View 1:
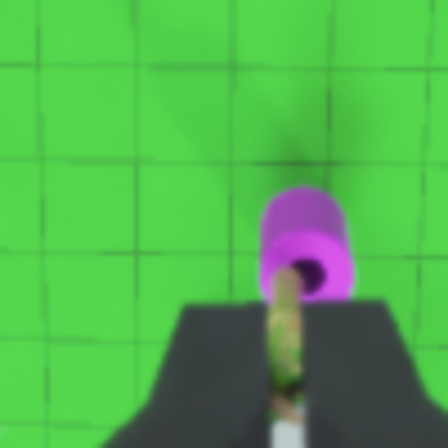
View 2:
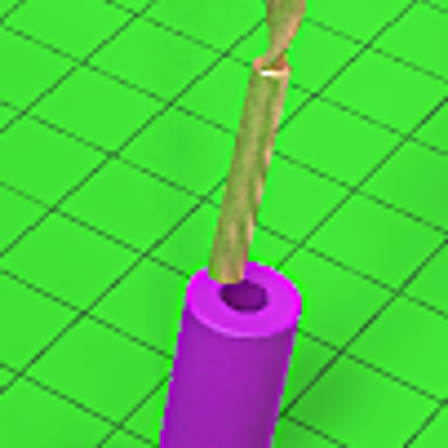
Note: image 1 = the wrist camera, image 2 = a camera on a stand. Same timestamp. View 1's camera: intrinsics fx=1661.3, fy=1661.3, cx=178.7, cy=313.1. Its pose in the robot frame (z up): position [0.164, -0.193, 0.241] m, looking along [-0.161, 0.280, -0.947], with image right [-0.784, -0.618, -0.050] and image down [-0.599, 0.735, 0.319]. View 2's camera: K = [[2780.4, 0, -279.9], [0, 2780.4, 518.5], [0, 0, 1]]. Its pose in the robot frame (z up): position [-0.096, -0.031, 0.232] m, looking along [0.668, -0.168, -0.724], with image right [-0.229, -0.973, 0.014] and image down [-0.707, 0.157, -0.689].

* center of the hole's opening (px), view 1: [306, 276]
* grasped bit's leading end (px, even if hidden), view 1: [286, 281]
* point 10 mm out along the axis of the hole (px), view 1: [308, 299]
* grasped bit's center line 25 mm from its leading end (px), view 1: [286, 323]
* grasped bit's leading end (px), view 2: [224, 275]
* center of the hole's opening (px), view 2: [244, 296]
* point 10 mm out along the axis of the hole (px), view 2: [258, 228]
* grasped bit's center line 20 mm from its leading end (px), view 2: [258, 126]
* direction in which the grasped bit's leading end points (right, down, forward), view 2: [-0.06, 0.75, 0.66]
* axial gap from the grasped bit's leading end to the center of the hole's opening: 1.6 mm
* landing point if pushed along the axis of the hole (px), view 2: [222, 286]
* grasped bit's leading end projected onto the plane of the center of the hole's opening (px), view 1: [286, 277]
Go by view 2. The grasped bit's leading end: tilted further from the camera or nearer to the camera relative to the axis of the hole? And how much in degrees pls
5.4° nearer
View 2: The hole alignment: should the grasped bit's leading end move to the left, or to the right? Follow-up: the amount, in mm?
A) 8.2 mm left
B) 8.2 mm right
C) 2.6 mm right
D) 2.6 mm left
C
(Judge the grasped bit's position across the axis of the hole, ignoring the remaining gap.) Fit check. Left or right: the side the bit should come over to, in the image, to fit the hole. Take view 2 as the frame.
Right
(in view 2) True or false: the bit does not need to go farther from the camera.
True
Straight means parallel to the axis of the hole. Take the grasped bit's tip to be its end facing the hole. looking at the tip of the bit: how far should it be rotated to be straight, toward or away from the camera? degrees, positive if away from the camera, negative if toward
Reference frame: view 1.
-5.6°
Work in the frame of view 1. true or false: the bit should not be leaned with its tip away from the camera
true
